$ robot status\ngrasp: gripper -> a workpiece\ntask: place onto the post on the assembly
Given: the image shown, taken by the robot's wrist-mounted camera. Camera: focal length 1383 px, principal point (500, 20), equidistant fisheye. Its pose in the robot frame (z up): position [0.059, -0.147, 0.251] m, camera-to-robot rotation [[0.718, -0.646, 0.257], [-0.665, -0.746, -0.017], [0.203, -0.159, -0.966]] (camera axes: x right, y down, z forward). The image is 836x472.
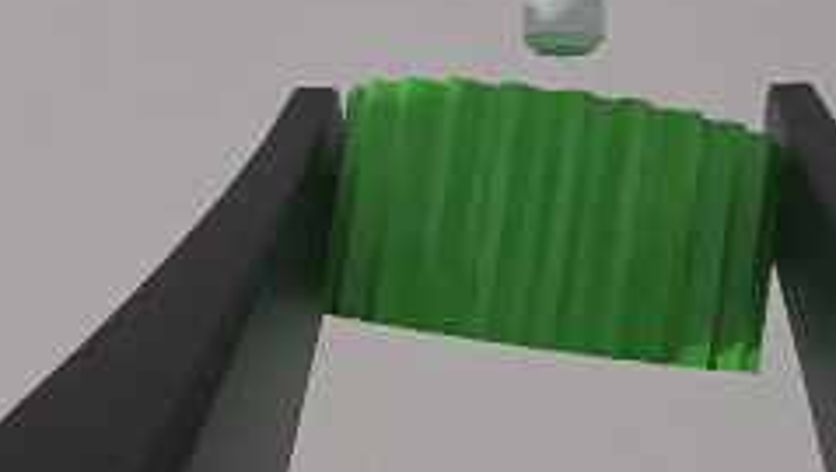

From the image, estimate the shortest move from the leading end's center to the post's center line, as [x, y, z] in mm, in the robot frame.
[-0.8, 1.1, 4.2]
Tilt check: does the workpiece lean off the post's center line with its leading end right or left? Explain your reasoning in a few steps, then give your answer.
Leading end at (567, 125)
20 mm back along its center line: (540, 312)
If it were straight, that would be at (568, 314)
The difference has a component of 27.5 px left
At about 9.58 px/mm, that's 27.5 / 9.58 = 2.9 mm
Its rear end leans asin(2.9 / 20) = 8° that way, so its leading end points right
Final answer: right
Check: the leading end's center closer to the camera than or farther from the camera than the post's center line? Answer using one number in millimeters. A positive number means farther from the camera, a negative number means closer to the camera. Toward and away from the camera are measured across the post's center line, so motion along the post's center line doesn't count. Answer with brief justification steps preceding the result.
Leading end at (567, 125), post at (563, 51)
Gap along the axis ≈ 7.1 mm
Pushed straight on, it lands at (566, 59)
Its miss has a component of 7.8 px farther from the camera
Scale that way ≈ 1.78 px/mm
Offset = 7.8 / 1.78 = 4.4 mm
Final answer: +4.4
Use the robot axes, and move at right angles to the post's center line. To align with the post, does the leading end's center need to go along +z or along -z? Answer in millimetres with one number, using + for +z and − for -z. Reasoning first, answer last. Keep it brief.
Move right ≈ -0.3 mm, along [0.71, -0.66, 0.25]
Move farther from the camera ≈ -4.4 mm, along [0.15, -0.21, -0.97]
z: -0.3 × 0.25 + -4.4 × -0.97 = 4.2 mm
Final answer: +4.2
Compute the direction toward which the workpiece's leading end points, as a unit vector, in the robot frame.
[0.78, 0.62, -0.02]
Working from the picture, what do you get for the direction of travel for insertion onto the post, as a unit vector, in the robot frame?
[0.69, 0.73, -0.05]
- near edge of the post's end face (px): (563, 46)
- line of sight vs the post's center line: 79°
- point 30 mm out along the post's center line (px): (565, 342)
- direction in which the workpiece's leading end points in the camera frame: [0.14, -0.97, 0.21]
